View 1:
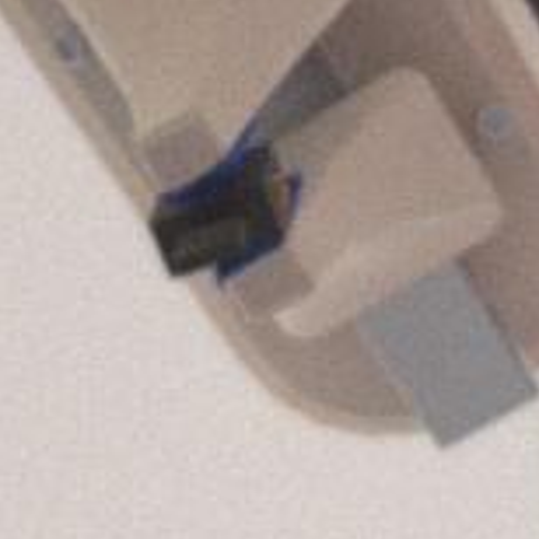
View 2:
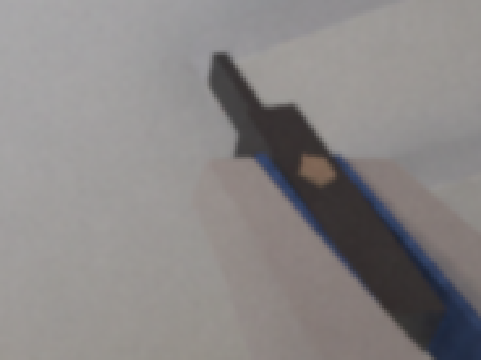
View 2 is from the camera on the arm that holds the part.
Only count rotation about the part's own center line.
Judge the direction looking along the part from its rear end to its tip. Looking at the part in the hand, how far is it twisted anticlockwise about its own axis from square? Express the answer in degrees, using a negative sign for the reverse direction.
11
